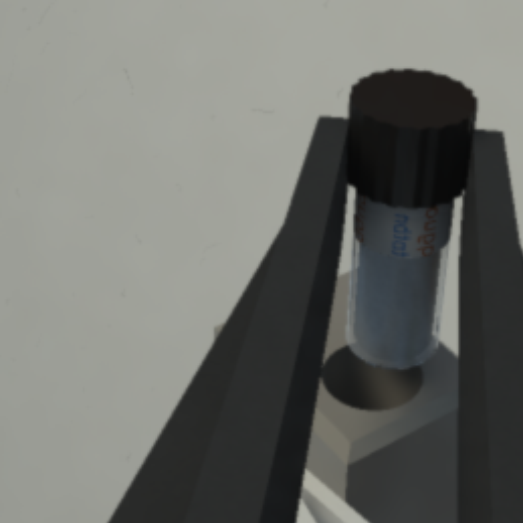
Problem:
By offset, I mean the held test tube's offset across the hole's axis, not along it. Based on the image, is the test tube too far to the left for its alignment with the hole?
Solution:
No
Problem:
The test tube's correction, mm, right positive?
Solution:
-2.5 mm
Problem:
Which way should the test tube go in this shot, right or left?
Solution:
It should go left.
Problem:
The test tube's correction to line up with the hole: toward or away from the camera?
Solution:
Toward
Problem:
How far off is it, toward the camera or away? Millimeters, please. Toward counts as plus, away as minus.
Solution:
-4.1 mm
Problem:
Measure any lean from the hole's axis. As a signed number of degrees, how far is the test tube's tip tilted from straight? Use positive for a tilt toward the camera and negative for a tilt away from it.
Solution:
+2°
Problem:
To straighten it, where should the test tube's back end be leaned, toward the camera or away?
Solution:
It should be leaned toward the camera.
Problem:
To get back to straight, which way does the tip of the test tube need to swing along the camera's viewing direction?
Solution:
Away from the camera
